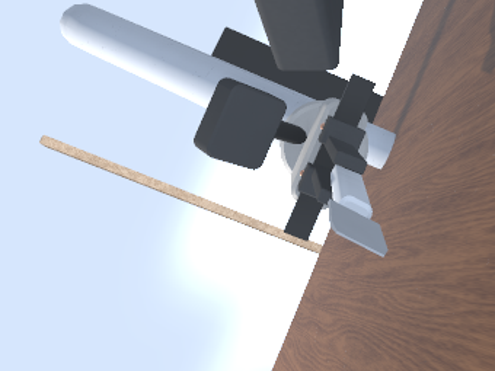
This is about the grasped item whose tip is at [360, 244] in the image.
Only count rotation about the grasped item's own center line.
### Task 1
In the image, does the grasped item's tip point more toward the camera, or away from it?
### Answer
Toward

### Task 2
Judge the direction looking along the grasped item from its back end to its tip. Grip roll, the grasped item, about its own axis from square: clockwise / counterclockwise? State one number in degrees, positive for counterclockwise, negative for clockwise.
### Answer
6

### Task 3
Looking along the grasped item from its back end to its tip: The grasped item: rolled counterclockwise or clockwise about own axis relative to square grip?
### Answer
Counterclockwise

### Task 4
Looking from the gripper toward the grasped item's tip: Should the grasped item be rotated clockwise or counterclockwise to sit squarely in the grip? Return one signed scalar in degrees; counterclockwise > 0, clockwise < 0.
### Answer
-6
